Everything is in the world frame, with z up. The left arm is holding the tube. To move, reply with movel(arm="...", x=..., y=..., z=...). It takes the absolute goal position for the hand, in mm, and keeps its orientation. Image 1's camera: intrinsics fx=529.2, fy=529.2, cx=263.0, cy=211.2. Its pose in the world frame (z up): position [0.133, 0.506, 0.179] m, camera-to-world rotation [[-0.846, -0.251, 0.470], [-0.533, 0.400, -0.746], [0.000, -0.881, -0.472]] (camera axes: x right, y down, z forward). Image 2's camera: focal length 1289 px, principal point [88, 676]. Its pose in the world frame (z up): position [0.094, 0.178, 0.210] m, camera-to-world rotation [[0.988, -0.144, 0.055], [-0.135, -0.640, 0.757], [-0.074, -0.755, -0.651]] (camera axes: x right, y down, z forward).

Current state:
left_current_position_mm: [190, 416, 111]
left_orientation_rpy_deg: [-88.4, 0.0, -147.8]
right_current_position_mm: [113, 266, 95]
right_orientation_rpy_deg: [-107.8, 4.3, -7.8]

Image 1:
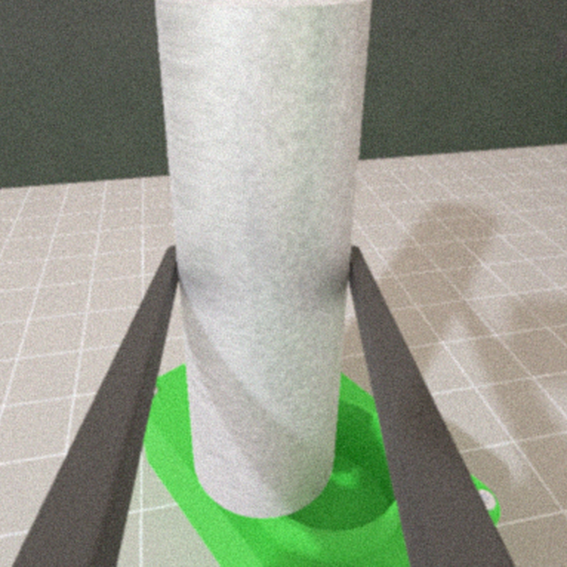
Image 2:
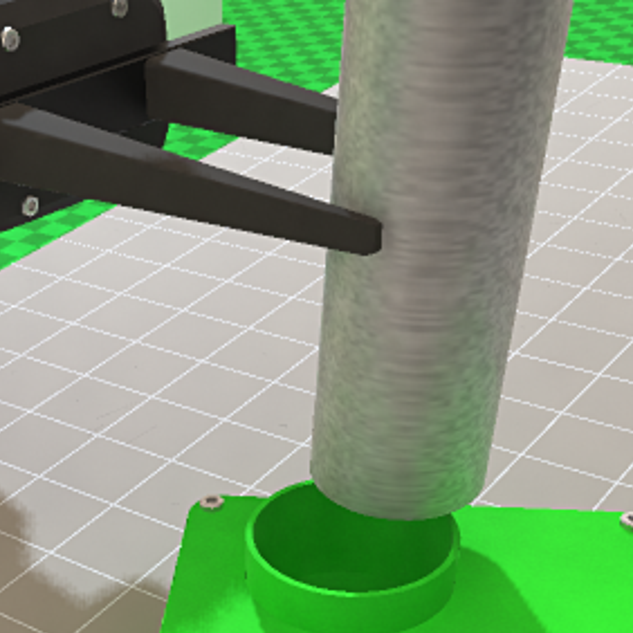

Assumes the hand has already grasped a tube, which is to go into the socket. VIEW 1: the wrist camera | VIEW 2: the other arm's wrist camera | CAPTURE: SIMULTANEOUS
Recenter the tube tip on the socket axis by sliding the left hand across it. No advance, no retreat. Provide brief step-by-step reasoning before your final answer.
Now at [190, 416, 111]
Move by [-14, -13, 0]
x: 190 - 14 = 176
y: 416 - 13 = 403
z: 111 + 0 = 111
So: movel(arm="left", x=176, y=403, z=111)
